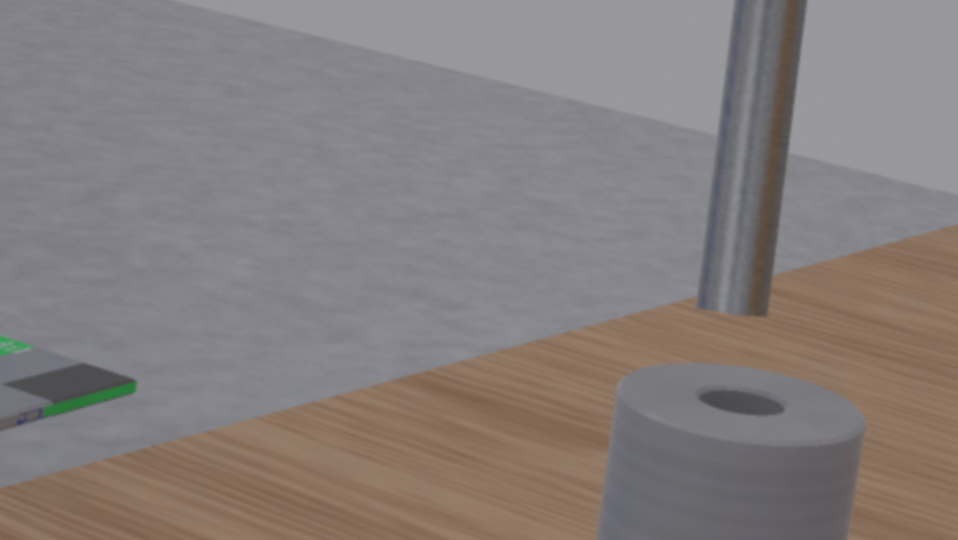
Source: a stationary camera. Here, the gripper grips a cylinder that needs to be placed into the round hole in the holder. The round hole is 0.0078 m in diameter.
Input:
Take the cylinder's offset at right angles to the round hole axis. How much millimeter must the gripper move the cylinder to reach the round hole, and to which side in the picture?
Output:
2.1 mm to the right
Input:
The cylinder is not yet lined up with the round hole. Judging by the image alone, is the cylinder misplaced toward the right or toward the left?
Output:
Toward the left
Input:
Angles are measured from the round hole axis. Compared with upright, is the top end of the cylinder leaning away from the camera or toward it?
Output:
away
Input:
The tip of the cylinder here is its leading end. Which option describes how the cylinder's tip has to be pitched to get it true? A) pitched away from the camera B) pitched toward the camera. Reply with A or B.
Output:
A
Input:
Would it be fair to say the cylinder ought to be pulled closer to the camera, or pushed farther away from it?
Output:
pushed
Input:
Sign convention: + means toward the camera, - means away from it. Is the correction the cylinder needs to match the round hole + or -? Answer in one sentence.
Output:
The correction is -.
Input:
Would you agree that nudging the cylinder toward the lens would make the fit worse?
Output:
Yes
